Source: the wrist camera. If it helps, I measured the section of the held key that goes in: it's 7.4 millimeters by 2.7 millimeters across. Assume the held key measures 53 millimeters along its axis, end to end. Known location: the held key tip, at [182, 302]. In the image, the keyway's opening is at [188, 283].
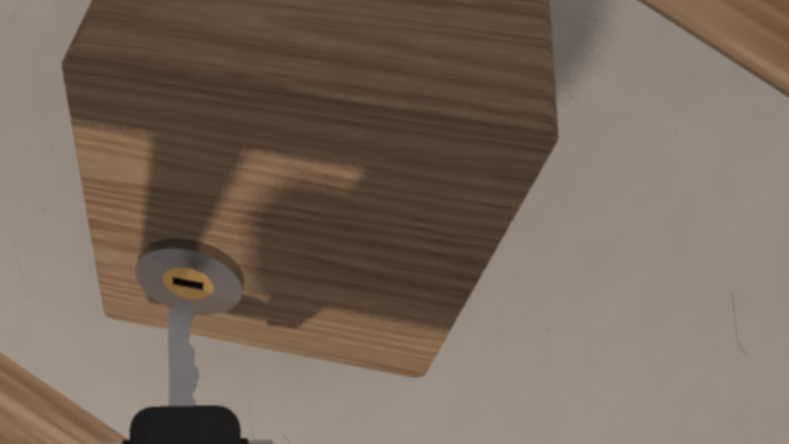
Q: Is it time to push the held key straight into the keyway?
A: Not yet. Tilt the held key's back end 15 deg left and 11 deg to the near side, pivoting on its tip. Then slide it straight in.
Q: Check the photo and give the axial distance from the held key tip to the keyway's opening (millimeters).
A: 6.2
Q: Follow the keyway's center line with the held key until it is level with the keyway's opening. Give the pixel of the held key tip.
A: [188, 282]
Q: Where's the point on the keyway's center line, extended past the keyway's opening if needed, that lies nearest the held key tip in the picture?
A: [182, 303]
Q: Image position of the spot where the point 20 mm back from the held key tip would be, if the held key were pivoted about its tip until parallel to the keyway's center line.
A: [163, 370]
